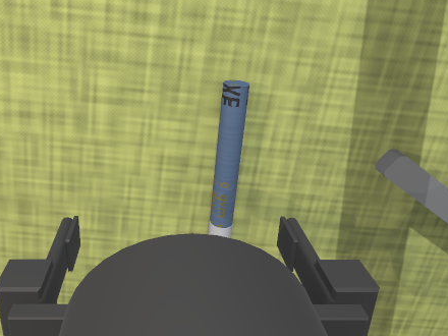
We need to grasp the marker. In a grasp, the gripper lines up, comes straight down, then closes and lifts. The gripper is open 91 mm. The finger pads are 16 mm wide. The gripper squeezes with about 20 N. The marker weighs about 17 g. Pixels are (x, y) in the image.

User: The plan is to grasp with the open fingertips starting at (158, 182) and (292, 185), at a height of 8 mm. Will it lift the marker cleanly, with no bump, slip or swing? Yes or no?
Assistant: Yes
